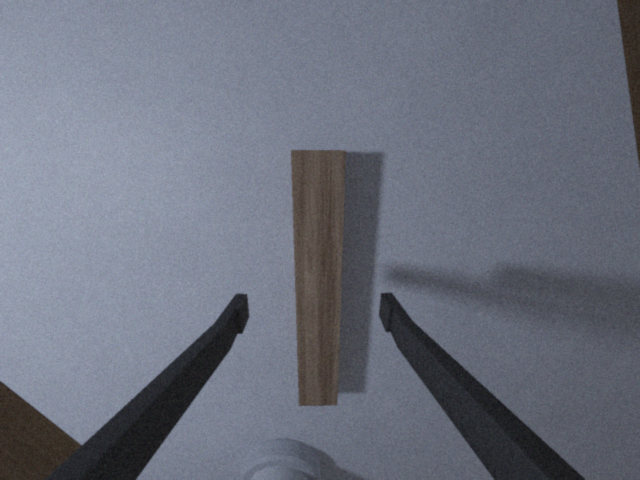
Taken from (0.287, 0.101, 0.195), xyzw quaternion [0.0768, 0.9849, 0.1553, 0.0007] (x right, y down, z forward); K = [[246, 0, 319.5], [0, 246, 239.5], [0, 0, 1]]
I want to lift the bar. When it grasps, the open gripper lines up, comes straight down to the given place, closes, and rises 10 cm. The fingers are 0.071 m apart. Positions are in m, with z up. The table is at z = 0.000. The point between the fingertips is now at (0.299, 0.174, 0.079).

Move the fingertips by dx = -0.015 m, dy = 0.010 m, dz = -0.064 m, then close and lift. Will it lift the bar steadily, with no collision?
Yes.

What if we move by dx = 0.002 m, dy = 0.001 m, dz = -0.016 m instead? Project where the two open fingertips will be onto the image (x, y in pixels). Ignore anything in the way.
(252, 291) and (369, 290)

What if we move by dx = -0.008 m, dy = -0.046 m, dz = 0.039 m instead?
(209, 248) and (420, 248)

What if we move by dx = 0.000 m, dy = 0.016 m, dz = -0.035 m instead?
(267, 296) and (368, 295)

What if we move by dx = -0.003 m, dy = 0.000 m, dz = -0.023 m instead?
(262, 283) and (374, 283)

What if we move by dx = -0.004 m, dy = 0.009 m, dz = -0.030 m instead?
(269, 290) and (375, 290)

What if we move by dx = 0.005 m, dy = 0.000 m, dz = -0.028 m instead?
(251, 282) and (360, 281)

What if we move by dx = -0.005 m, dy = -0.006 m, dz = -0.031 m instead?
(266, 269) and (374, 269)

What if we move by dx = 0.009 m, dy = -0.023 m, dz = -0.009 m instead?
(226, 263) and (355, 262)
